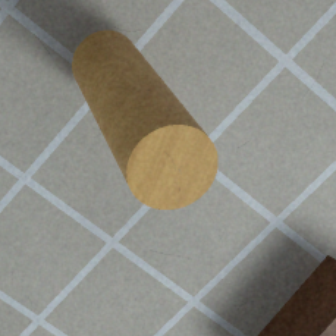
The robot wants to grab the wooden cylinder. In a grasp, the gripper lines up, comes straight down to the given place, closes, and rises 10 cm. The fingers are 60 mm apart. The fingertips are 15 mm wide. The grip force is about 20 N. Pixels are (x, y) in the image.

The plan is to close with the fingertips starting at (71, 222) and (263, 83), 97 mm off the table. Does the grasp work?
Yes
